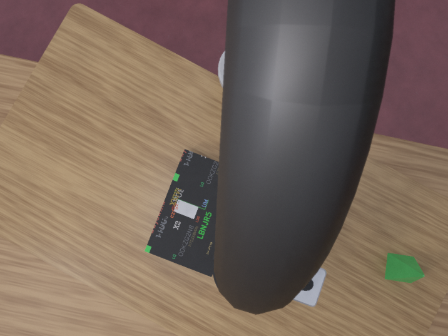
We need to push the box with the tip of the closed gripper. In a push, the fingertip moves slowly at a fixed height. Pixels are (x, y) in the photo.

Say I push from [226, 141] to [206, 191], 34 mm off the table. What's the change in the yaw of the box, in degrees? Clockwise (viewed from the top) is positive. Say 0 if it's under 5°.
0
